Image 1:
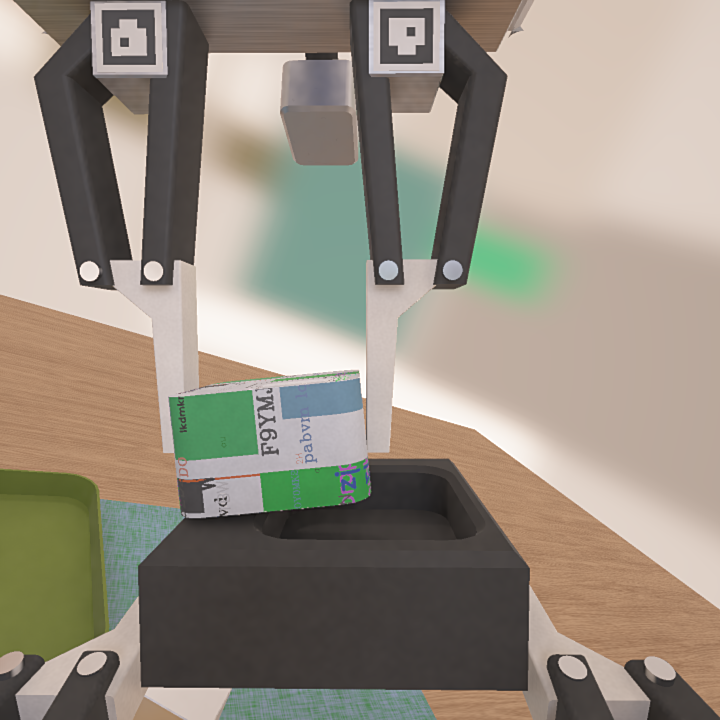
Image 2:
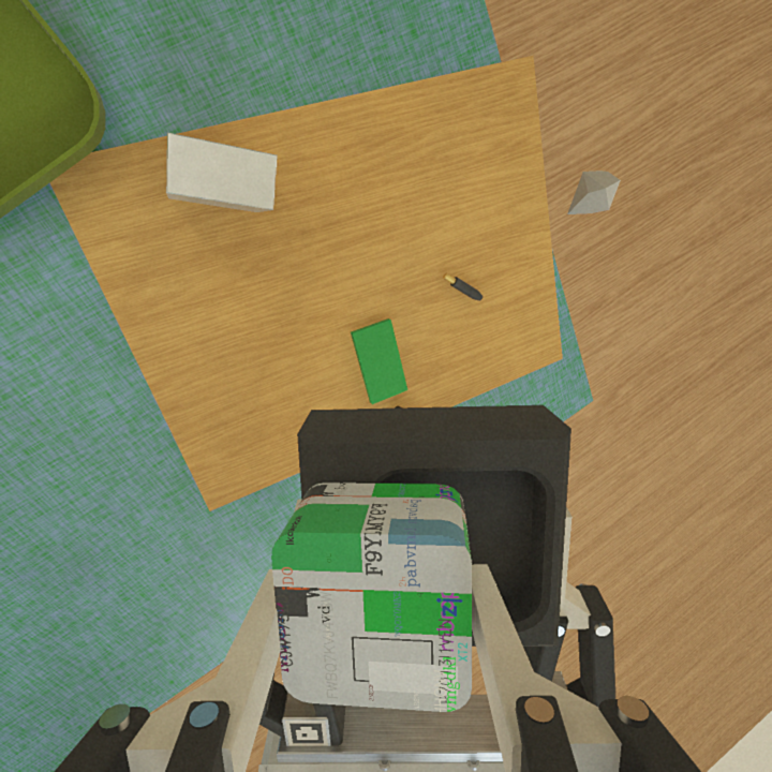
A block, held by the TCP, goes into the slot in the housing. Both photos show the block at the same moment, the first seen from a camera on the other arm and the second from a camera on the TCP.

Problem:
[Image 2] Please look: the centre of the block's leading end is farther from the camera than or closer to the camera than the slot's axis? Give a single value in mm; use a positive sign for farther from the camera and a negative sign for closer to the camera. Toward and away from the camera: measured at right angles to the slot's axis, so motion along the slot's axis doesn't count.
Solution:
-3.3
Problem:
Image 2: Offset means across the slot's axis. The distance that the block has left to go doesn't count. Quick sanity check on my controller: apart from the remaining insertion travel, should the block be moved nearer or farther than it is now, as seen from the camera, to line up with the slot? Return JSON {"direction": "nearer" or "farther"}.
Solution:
{"direction": "farther"}
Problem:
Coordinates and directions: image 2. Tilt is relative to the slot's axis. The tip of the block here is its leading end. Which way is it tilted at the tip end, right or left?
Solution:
right
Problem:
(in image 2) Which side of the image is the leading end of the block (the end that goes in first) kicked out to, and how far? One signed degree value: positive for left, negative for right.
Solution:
-5.3°
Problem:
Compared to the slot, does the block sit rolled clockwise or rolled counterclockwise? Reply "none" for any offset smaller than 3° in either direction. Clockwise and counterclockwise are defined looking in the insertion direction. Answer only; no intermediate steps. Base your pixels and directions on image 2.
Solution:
none
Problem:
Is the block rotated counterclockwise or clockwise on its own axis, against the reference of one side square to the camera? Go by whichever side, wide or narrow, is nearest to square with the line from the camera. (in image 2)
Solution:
counterclockwise
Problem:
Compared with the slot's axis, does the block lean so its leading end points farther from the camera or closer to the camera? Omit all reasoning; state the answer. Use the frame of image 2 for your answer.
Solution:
farther
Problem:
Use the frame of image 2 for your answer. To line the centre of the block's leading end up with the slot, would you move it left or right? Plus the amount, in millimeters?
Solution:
21.1 mm right
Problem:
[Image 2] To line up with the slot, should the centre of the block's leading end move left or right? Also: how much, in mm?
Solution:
21.1 mm right
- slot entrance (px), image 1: (367, 494)
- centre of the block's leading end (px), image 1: (287, 480)
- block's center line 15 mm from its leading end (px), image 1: (281, 424)
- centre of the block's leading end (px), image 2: (384, 557)
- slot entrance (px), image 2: (459, 554)
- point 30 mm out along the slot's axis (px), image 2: (479, 631)
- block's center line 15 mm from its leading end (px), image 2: (377, 591)
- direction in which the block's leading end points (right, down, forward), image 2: [0.11, -0.20, 0.97]
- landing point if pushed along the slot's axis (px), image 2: (384, 551)
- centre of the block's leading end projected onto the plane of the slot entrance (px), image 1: (287, 492)
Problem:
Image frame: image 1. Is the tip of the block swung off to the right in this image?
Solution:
Yes.
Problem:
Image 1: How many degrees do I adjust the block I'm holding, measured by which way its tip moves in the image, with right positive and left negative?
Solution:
-5.3°
